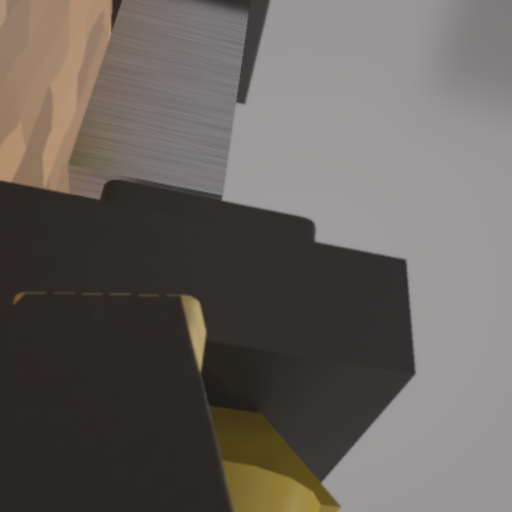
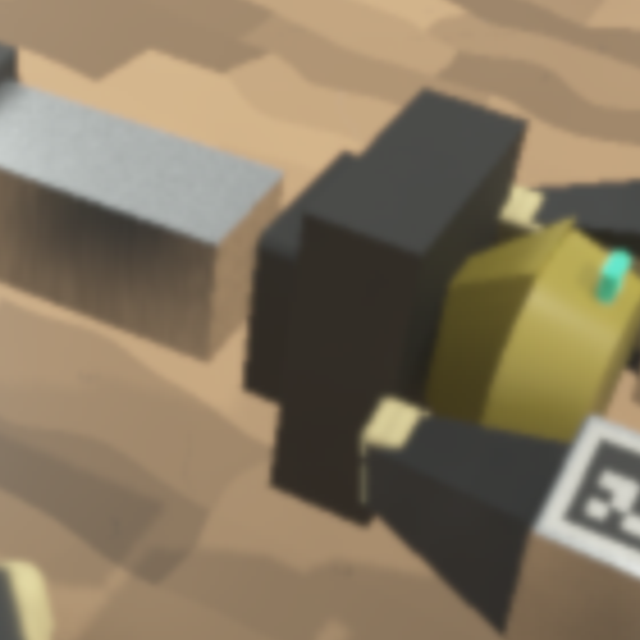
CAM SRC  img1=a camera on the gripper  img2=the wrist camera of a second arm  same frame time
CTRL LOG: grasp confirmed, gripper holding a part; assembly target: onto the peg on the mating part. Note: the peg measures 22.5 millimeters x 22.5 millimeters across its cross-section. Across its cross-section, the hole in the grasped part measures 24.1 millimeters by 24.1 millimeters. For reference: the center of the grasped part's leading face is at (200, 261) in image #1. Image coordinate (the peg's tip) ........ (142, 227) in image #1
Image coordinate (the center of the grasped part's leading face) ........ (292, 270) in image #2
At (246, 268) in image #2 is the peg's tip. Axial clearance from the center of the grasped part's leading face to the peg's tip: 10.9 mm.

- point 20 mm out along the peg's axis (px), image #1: (118, 335)
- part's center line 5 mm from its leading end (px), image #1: (195, 289)
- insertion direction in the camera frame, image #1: [0.04, -0.83, 0.56]
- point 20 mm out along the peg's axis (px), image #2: (366, 311)
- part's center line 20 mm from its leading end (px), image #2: (421, 319)
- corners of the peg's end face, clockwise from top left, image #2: (285, 171), (272, 288), (208, 364), (217, 244)
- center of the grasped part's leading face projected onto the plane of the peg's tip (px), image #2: (224, 245)
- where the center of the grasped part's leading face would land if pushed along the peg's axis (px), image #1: (209, 203)
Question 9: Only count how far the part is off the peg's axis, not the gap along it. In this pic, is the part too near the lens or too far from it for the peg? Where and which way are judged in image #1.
Too near
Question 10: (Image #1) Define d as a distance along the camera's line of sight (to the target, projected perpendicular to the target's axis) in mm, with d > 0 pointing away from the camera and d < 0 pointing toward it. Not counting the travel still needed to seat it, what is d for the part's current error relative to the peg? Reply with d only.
-9
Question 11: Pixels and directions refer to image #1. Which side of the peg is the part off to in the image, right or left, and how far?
Right, 9 mm
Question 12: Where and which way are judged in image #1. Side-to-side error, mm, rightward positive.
9 mm
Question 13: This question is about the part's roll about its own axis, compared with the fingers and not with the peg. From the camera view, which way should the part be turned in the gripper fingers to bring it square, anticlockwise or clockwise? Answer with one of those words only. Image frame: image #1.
anticlockwise
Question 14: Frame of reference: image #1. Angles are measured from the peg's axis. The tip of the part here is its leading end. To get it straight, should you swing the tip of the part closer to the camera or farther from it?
closer
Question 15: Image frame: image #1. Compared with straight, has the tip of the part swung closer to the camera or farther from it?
farther
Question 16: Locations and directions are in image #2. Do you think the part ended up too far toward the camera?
Yes
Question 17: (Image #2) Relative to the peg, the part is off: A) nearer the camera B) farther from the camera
A
